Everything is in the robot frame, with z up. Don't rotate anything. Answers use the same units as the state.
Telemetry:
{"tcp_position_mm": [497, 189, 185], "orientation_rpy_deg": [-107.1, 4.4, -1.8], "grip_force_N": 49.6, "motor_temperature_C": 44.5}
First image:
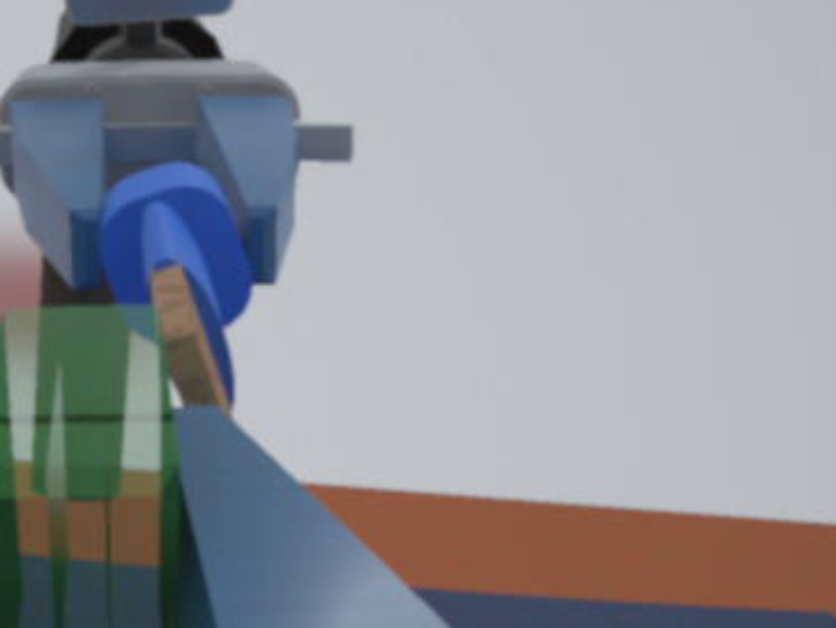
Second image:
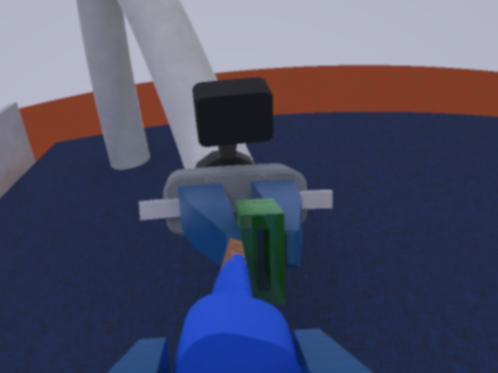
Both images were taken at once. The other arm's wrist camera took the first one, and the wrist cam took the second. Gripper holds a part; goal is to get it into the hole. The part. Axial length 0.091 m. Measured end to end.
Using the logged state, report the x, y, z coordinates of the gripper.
[497, 189, 185]

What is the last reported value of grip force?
49.6 N

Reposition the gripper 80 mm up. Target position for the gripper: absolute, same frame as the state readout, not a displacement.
[497, 189, 265]
